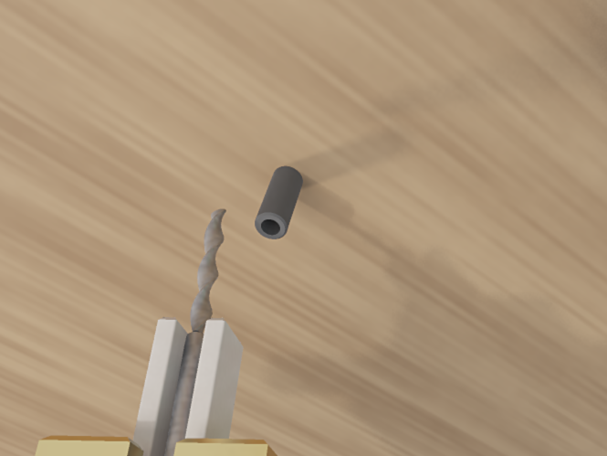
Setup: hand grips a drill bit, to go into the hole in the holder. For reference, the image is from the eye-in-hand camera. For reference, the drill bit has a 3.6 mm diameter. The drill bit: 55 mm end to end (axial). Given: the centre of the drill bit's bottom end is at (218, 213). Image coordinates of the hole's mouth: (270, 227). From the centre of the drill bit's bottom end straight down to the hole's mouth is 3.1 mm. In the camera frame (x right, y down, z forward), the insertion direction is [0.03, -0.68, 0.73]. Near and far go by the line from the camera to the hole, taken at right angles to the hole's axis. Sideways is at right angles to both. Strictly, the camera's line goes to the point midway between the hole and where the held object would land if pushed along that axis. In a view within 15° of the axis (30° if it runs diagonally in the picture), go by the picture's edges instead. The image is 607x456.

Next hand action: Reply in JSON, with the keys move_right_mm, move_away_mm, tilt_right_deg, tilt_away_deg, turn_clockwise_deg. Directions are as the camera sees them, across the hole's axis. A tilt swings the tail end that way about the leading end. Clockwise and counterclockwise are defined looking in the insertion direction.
{"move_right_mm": 10.1, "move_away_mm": 0.6, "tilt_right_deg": -10, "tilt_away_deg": -5, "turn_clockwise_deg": 0}
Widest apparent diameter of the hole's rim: 20 px
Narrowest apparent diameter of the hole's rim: 15 px
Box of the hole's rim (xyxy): [260, 219, 280, 235]
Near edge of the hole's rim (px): (273, 220)
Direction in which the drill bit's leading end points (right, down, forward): [-0.08, -0.79, 0.61]
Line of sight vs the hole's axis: 38°
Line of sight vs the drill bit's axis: 44°
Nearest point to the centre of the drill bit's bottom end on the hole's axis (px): (267, 236)
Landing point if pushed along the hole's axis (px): (222, 204)
